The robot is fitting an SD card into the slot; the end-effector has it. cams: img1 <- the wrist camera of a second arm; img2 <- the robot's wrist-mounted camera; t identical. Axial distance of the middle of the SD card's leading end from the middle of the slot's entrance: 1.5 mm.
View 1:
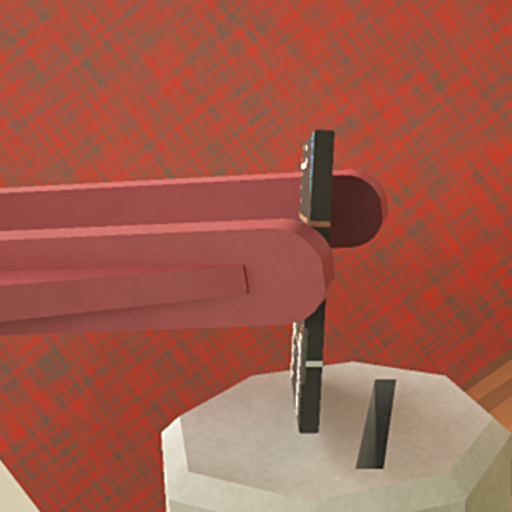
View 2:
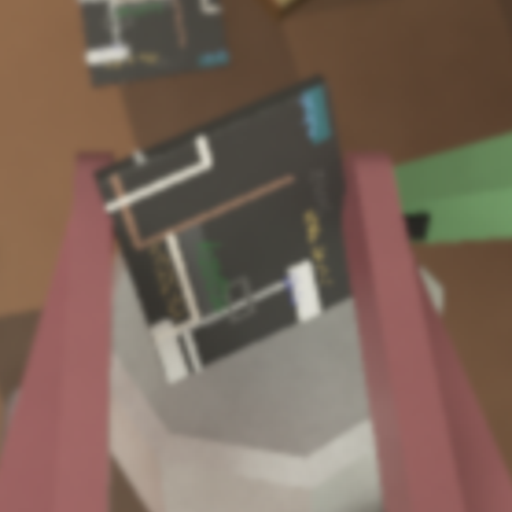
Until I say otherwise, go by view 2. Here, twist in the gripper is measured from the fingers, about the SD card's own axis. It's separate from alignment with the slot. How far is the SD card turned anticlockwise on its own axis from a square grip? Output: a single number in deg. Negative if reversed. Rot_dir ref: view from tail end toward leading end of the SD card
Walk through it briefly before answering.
Across its leading end, its midline runs from [166, 377] to [360, 286]
Square in the fingers, that would run from [159, 346] to [372, 315]
So it's rolled about 20° anticlockwise
=> 20
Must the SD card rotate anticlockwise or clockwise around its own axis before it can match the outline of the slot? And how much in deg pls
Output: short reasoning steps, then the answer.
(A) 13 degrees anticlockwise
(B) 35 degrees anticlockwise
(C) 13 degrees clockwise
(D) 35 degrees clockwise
Across its leading end, its midline runs from [166, 377] to [360, 286]
Matched to the slot, that would run from [160, 358] to [369, 304]
So it's rolled about 13° anticlockwise
=> C
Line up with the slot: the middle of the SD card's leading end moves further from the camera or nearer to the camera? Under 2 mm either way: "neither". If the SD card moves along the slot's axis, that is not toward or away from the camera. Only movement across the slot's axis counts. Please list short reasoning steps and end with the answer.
View 2: leading end at [264, 331], slot at [257, 272]
View 1: leading end at [303, 401], slot at [378, 417]
Let g be the gap along the axis, d the offset away from view 2's camera, and s the offset to the right in view 2
s ≈ 0.6 mm
In view 2 it looks -6.5 mm out along the axis: 0.61 g + 0.8 d = -6.5
In view 1 it looks 2.2 mm out along the axis: 0.91 g - 0.11 d - 0.39 s = 2.2
Solving: g = 1.5 mm, d = -9.3 mm
=> Further
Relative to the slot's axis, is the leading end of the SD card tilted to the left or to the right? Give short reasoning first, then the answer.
Leading end at [264, 331]
30 mm back along its center line: [215, 141]
If it were straight, that would be at [258, 146]
The difference has a component of 43.7 px to the left
At about 10.54 px/mm, that's 43.7 / 10.54 = 4.1 mm
Its tail end leans asin(4.1 / 30) = 8° that way, so its leading end points to the right
=> Right
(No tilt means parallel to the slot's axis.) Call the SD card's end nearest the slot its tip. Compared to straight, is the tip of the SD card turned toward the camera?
Yes
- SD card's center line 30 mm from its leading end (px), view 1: [316, 153]
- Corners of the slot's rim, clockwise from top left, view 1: [374, 379], [396, 379], [383, 469], [355, 469]
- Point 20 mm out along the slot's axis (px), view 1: [376, 253]
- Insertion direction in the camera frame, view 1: [0.01, 0.99, 0.15]
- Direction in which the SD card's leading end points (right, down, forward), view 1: [-0.06, 1.00, 0.02]
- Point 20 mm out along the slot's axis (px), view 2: [253, 156]
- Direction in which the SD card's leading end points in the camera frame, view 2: [0.22, 0.76, 0.61]
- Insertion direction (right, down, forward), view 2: [0.08, 0.75, 0.66]
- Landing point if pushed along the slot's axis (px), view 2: [264, 339]
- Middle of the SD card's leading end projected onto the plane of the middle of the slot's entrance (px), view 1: [303, 413]
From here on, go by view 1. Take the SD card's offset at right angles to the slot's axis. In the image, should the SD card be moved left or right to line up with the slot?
Right
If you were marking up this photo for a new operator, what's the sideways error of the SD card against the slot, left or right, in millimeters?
Left, 9.0 mm
